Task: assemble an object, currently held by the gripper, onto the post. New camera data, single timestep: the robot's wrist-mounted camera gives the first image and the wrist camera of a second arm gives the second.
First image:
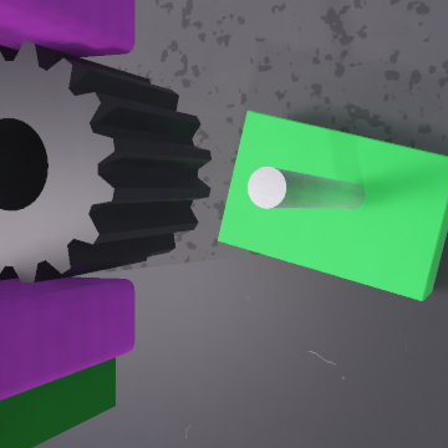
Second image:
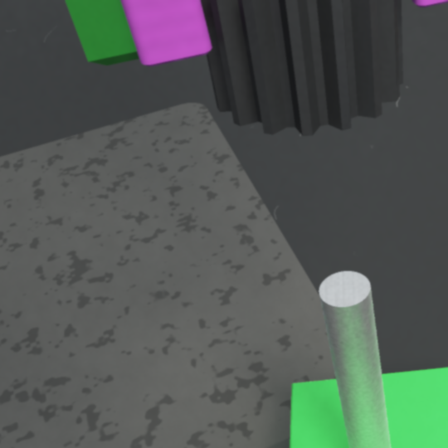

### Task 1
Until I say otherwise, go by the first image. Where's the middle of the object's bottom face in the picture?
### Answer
(128, 170)
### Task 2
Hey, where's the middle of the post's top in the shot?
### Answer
(266, 187)
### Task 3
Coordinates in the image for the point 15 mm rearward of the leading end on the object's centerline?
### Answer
(40, 166)
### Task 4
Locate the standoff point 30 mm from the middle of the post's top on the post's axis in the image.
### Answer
(189, 179)
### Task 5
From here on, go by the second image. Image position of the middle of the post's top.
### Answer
(344, 288)
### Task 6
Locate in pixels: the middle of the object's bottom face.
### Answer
(309, 87)
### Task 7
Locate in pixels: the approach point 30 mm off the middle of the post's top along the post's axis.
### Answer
(323, 158)
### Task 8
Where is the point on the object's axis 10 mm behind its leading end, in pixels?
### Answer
(302, 22)
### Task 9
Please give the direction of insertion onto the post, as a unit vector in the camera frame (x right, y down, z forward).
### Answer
[0.07, 0.71, 0.70]
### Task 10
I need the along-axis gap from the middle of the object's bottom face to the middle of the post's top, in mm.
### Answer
43.8 mm
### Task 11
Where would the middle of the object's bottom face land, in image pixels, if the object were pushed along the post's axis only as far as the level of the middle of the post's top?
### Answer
(342, 292)
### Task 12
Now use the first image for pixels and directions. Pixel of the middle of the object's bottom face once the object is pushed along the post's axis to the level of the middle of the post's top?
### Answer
(263, 184)
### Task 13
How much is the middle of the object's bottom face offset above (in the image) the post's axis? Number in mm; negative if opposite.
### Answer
+0.5
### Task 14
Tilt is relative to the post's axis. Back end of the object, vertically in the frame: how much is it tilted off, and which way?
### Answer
2.7°, down
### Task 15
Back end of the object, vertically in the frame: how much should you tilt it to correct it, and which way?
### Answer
2.7°, up
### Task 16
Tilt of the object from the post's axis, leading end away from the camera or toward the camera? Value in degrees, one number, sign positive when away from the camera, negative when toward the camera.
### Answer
+1.1
